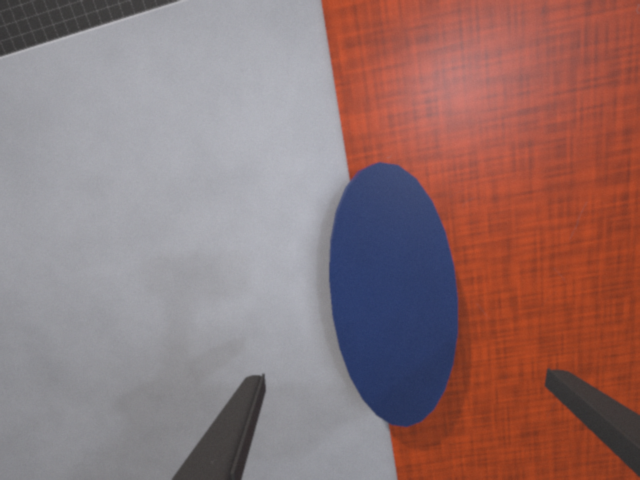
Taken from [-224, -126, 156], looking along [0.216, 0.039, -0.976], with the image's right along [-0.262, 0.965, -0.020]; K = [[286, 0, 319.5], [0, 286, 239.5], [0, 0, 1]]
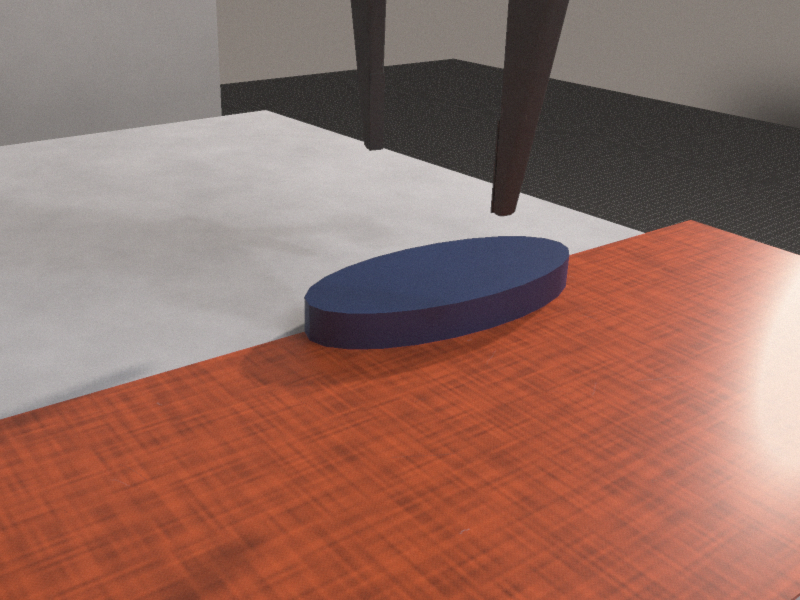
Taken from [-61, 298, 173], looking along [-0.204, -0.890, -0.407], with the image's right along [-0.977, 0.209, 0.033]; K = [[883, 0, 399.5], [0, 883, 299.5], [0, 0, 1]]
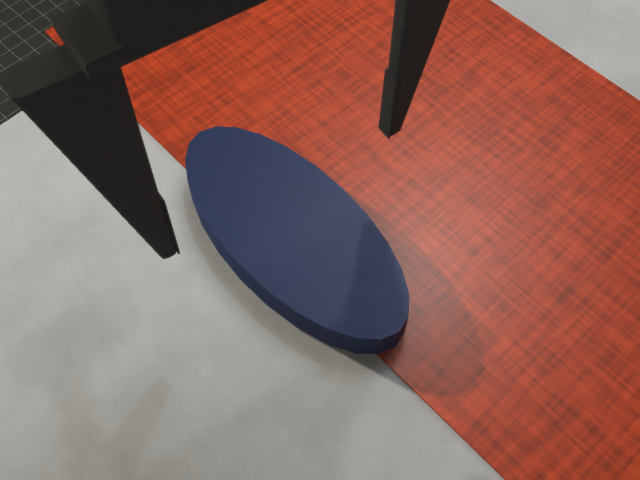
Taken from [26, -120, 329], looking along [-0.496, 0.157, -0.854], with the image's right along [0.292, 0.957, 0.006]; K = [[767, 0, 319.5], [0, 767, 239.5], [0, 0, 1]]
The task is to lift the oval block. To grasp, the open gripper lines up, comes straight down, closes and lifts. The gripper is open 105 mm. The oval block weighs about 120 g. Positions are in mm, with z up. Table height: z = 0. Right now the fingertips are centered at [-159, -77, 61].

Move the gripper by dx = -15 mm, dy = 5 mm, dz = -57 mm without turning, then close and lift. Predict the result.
It's held firmly, and lifts cleanly.

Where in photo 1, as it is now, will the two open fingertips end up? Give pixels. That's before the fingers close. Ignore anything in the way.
[300, 291] and [489, 286]

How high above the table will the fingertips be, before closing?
4 mm
